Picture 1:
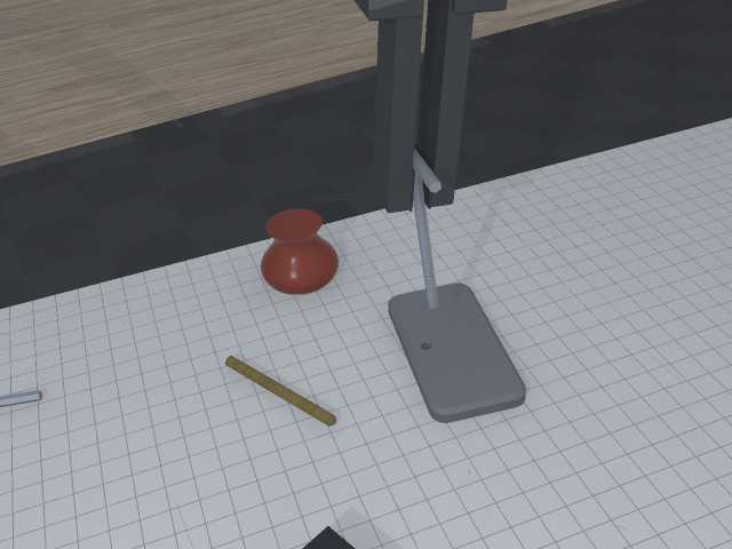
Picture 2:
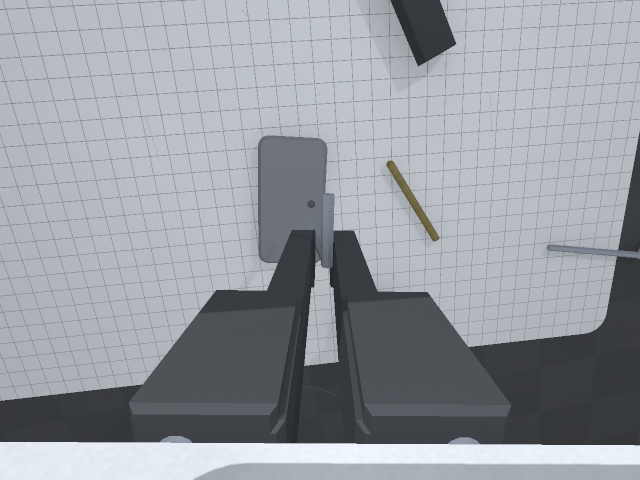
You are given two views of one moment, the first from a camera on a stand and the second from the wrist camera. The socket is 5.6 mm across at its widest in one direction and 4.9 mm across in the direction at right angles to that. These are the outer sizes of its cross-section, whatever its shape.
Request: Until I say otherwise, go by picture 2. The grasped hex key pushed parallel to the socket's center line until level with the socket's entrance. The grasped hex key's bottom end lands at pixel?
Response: (304, 207)

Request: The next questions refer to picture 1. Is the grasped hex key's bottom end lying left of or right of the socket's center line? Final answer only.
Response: right

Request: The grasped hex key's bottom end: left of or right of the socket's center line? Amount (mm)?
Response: 4 mm right

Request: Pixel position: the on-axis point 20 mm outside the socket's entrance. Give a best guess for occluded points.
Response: (425, 314)

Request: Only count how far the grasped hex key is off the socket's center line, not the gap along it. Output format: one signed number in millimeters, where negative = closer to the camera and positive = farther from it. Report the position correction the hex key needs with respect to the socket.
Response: -4

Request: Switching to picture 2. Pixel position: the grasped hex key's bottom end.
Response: (305, 214)

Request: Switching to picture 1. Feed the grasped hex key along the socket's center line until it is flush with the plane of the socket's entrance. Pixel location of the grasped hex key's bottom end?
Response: (434, 340)

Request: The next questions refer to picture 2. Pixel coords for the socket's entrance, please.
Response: (311, 204)

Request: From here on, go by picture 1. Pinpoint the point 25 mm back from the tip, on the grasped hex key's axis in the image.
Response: (427, 263)

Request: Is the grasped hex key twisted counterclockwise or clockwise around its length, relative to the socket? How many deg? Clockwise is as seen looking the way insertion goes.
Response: Hard to tell from this view: probably between 20 deg clockwise and 12 deg counterclockwise. I'd look again from closer, or from another side.

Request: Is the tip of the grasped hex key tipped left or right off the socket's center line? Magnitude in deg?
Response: 5 deg right

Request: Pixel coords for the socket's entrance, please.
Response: (426, 345)

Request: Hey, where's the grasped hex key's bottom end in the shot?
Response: (433, 305)

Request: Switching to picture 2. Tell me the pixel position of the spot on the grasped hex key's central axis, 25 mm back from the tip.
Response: (310, 225)

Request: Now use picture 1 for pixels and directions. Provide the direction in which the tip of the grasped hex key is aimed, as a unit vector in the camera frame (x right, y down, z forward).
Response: [0.16, 0.79, 0.59]
